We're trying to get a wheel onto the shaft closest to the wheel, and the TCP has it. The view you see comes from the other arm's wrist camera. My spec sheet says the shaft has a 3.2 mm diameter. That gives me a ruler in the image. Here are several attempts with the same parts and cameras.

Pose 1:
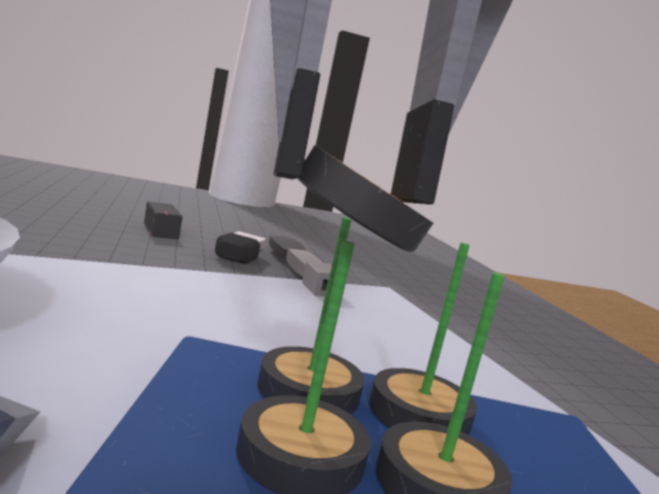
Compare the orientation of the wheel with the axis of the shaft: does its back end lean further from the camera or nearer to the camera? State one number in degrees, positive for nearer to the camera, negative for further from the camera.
-3.8
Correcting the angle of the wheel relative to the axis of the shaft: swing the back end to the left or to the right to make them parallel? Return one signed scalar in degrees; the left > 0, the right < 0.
20.5
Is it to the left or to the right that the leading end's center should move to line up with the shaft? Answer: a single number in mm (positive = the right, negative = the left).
0
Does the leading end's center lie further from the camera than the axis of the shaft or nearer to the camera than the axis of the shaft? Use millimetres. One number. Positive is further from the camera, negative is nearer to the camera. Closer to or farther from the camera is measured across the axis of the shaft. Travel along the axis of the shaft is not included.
2
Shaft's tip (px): [348, 242]
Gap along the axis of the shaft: 7 mm

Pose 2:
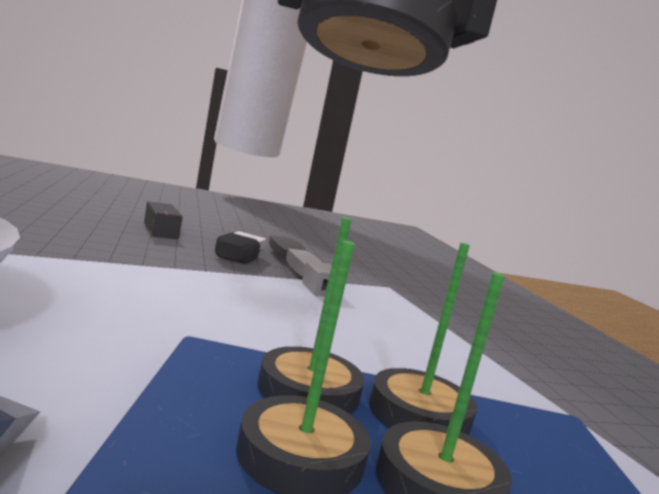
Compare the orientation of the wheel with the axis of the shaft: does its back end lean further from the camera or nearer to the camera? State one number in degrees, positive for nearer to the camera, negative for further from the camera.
-14.9
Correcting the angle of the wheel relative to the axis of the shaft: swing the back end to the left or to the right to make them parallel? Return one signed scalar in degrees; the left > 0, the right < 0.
1.2
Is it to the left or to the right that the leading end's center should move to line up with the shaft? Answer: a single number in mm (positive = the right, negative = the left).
5
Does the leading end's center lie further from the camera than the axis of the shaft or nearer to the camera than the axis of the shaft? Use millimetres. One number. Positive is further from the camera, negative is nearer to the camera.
-2
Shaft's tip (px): [348, 242]
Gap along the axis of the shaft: 47 mm

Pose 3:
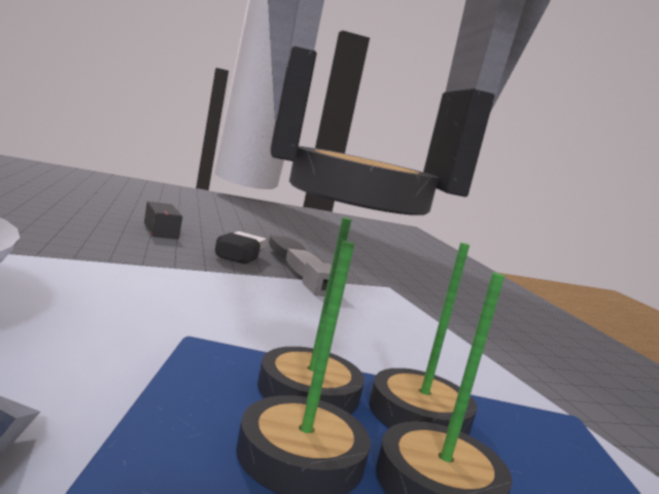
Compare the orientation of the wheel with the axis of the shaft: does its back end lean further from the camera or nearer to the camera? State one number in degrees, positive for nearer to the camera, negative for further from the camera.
0.0
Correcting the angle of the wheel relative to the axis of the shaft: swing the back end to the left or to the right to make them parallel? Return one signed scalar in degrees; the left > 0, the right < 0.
0.0
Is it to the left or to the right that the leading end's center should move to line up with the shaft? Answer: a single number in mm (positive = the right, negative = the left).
0
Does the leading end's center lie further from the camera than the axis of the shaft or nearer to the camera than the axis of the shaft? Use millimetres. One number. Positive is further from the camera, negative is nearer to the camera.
0
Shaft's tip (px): [348, 242]
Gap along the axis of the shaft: 12 mm

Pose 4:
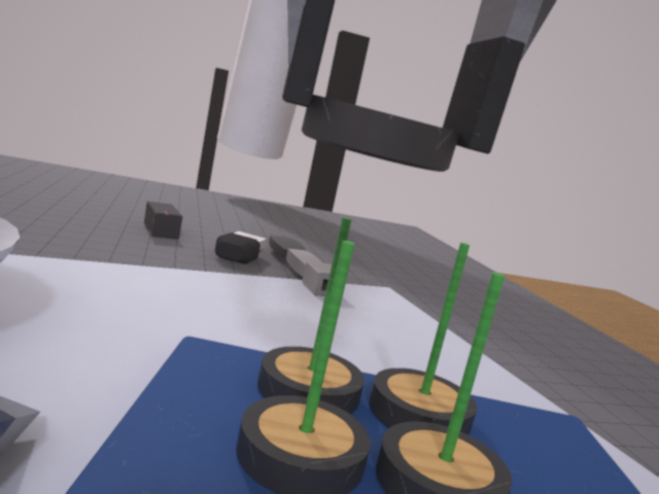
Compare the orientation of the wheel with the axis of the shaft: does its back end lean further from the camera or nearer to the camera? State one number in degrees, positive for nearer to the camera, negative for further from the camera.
2.1
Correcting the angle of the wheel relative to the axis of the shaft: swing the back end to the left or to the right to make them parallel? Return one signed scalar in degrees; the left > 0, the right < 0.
2.4
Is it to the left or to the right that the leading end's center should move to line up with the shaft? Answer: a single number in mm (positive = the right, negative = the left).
-1
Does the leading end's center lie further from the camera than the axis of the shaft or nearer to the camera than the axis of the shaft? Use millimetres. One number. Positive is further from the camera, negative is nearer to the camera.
-5
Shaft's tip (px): [348, 242]
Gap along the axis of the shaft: 24 mm
